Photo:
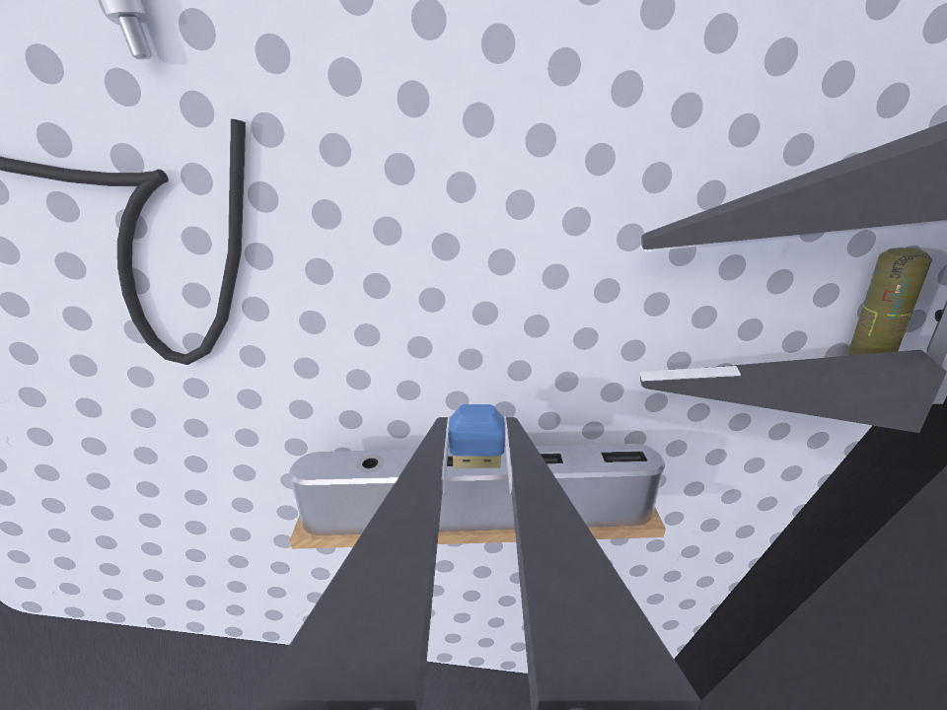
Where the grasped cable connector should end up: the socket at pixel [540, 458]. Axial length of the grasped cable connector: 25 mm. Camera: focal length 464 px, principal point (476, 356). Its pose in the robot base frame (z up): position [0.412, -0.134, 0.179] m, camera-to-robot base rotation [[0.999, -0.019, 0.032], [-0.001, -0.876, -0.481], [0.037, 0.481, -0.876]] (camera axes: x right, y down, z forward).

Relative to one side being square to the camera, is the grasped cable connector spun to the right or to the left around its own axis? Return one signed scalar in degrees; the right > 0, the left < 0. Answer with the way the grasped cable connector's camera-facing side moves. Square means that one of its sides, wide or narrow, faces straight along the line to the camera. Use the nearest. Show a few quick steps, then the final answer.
Across its leading end, its midline runs from (453, 463) to (500, 463)
Square to the camera, that would run from (453, 463) to (500, 463)
So it's rolled about 0°
Final answer: 0

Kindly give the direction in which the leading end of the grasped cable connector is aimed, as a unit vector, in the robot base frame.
[0.00, -1.00, 0.06]

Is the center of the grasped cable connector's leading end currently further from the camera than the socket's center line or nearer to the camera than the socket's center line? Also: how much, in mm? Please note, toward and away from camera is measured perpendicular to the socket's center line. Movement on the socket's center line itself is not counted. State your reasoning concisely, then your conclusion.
Leading end at (476, 463), socket at (540, 458)
Gap along the axis ≈ 10.2 mm
Pushed straight in, it lands at (476, 482)
Its miss has a component of 27.6 px nearer to the camera
Scale that way ≈ 1.64 px/mm
Offset = 27.6 / 1.64 = 16.8 mm
Final answer: nearer, 16.8 mm

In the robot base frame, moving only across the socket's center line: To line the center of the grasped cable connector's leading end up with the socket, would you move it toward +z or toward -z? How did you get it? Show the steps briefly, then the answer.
Move to the right ≈ 26.3 mm, along [0.99, 0.00, 0.13]
Move further from the camera ≈ 16.8 mm, along [0.13, 0.00, -0.99]
z: 26.3 × 0.13 + 16.8 × -0.99 = -13.2 mm
Final answer: -z

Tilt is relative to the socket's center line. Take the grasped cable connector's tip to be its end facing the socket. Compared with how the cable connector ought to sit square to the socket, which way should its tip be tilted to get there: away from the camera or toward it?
Away from the camera

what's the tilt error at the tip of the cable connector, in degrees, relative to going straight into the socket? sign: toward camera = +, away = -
+3°

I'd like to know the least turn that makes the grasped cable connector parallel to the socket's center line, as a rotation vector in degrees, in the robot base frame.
[3, 0, 0]

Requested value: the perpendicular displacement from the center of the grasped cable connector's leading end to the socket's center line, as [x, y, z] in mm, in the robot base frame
[28.2, 0.0, -13.3]
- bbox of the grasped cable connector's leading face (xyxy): [453, 458, 500, 468]
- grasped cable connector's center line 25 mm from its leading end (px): (476, 409)
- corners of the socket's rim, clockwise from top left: (517, 454), (560, 453), (563, 463), (519, 464)
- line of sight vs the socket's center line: 49 degrees
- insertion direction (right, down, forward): [0.00, 0.88, 0.48]
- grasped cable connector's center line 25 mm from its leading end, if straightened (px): (476, 412)
